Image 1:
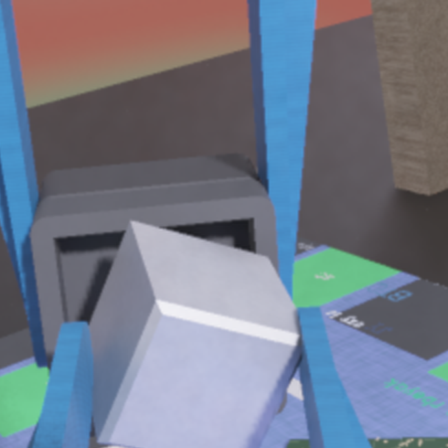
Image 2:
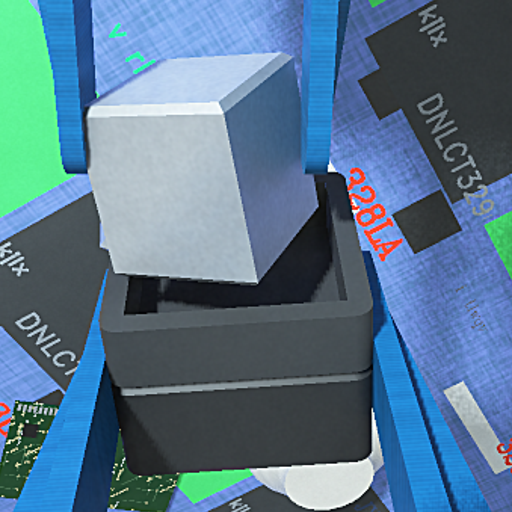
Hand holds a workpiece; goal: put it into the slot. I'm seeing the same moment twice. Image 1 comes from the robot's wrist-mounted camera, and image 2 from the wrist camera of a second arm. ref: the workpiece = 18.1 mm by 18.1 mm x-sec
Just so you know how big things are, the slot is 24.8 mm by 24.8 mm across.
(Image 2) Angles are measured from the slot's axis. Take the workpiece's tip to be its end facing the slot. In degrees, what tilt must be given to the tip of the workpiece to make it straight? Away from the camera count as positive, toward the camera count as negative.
+9.6°

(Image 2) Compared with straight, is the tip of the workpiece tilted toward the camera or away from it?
The tip is tilted 9.6° toward the camera.

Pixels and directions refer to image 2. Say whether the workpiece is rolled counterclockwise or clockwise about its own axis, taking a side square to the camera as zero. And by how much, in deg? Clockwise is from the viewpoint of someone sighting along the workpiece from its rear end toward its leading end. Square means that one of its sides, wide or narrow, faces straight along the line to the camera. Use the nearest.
31.9° clockwise

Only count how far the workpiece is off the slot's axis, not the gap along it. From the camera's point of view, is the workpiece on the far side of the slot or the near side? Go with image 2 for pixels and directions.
The near side

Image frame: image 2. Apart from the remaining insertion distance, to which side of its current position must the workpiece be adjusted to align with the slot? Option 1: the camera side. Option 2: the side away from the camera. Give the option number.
2

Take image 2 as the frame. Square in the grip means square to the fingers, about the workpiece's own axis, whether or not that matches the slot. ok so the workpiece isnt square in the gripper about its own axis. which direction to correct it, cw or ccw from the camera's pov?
ccw

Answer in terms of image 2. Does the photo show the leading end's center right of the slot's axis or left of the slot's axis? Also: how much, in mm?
1.6 mm left

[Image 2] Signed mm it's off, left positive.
1.6 mm

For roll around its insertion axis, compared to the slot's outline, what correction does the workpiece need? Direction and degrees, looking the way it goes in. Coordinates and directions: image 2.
Counterclockwise 25.0°
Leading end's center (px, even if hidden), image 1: [172, 299]
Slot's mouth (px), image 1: [163, 320]
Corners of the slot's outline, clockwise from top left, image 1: [53, 237], [253, 217], [266, 398], [76, 419]
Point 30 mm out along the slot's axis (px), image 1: [176, 435]
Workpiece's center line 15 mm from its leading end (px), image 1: [196, 366]
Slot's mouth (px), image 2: [234, 242]
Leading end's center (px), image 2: [221, 245]
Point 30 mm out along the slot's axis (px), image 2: [212, 10]
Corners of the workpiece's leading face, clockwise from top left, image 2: [127, 276], [193, 212], [310, 215], [255, 285]
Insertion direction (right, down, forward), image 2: [0.07, 0.86, 0.50]
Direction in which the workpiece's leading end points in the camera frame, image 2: [0.18, 0.92, 0.35]
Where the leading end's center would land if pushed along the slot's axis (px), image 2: [222, 260]
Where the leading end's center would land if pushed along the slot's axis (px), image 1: [171, 292]

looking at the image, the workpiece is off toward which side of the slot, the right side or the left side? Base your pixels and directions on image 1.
the right side

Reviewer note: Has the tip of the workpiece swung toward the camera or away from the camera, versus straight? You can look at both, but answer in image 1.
The tip has swung 9.5° toward the camera.

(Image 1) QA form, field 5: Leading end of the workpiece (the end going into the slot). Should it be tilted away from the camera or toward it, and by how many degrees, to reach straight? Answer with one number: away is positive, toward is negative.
9.5°
